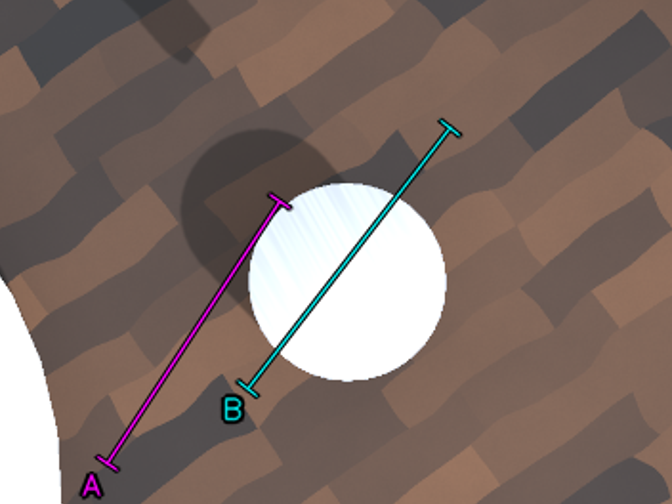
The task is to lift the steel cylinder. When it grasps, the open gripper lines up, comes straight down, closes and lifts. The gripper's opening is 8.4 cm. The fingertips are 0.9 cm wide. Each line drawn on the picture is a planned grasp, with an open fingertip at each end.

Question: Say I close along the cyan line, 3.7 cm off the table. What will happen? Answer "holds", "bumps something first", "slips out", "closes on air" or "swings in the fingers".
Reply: holds
